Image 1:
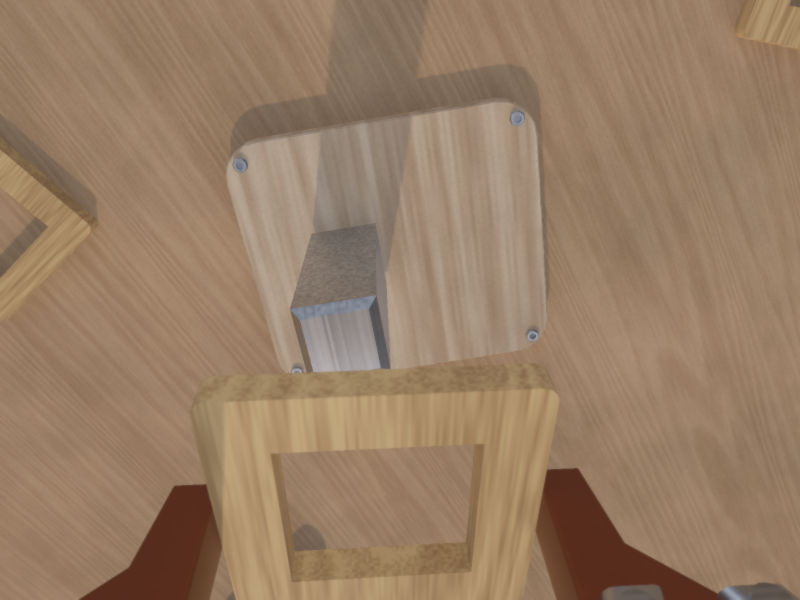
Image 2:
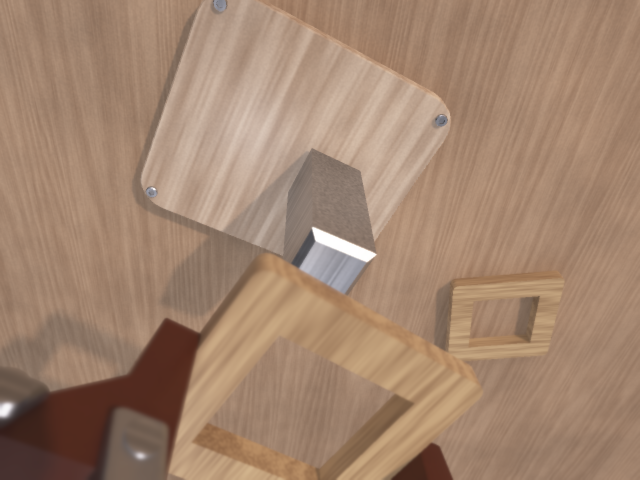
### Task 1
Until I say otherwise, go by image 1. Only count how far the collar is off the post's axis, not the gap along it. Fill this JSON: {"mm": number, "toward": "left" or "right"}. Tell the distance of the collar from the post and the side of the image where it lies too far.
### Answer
{"mm": 8, "toward": "right"}
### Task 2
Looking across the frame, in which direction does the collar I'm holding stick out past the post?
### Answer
To the right.
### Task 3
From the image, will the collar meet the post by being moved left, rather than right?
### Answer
Yes
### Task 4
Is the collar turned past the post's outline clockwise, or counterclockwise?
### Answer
clockwise
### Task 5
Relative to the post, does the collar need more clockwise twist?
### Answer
No.
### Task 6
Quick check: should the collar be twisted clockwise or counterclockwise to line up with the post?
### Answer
counterclockwise
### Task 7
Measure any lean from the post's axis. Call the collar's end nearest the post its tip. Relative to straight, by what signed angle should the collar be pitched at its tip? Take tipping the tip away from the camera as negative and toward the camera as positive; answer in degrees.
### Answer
-6°
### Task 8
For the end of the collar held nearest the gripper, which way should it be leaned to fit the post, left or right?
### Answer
left
